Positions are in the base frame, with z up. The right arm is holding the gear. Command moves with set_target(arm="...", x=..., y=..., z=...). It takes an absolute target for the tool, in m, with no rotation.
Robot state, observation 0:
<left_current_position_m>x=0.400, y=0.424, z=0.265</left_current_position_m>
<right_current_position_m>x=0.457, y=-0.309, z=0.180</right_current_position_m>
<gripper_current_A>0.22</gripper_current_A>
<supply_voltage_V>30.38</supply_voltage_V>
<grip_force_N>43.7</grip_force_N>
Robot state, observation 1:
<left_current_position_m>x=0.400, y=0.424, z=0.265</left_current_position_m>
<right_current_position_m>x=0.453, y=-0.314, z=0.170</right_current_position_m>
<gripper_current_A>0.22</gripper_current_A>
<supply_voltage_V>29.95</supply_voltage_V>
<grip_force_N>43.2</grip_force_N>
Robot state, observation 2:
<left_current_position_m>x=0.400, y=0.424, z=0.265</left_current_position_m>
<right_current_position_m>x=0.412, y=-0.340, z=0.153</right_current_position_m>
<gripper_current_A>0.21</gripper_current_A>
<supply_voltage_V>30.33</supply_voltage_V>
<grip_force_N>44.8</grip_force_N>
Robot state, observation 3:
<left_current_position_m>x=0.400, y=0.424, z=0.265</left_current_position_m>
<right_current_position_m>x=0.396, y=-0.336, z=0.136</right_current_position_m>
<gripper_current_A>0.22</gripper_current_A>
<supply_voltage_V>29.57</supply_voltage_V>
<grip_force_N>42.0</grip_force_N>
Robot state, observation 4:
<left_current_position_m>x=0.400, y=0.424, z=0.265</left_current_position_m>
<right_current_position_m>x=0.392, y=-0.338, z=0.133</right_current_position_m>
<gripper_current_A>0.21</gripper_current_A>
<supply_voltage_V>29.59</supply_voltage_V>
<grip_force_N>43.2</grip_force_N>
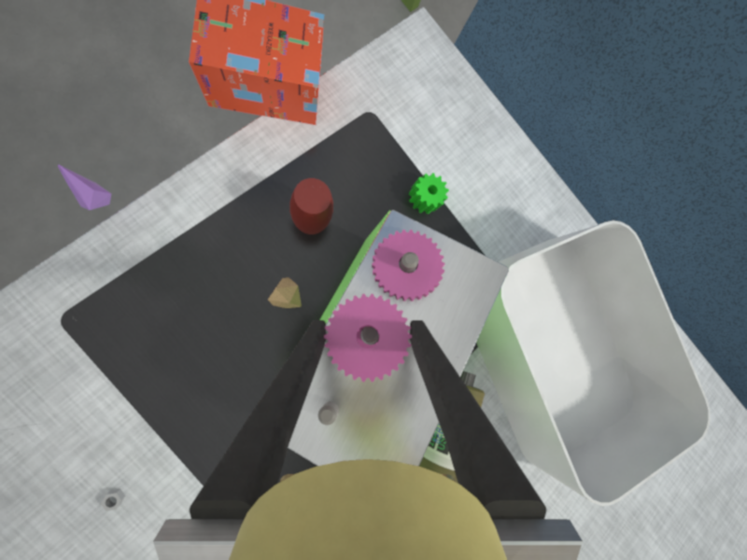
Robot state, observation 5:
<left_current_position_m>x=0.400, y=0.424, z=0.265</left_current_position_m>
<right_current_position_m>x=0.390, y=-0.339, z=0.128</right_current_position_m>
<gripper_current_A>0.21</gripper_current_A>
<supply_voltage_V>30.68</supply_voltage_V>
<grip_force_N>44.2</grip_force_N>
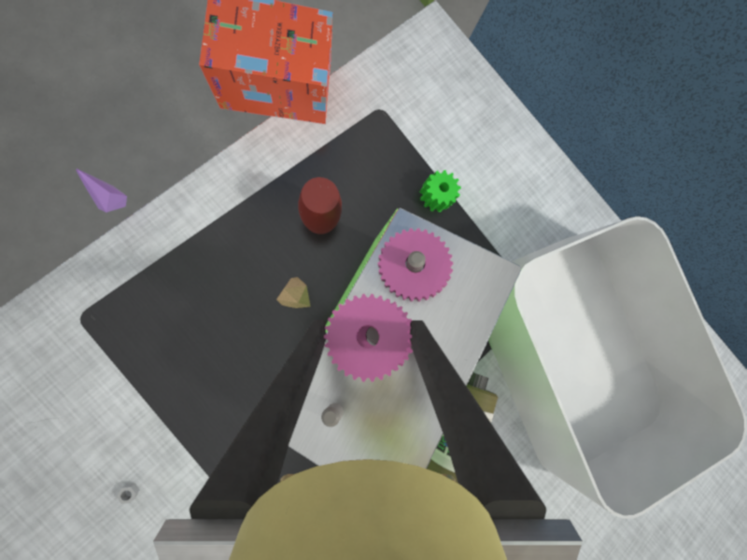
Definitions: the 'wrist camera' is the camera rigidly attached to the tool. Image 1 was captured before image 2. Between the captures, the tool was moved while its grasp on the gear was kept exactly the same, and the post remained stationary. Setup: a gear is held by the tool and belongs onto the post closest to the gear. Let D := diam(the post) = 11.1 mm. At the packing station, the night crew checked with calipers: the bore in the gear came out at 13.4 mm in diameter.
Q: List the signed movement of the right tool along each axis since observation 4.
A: x=-0.002, y=-0.001, z=-0.005

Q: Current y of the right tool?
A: -0.339 m

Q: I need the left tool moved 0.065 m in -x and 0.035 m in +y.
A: set_target(arm="left", x=0.335, y=0.459, z=0.265)
